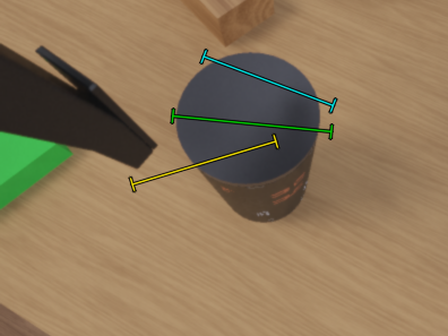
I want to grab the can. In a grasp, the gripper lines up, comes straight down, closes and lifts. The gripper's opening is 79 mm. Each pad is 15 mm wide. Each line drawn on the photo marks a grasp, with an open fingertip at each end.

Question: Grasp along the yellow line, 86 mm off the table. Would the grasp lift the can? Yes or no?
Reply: No
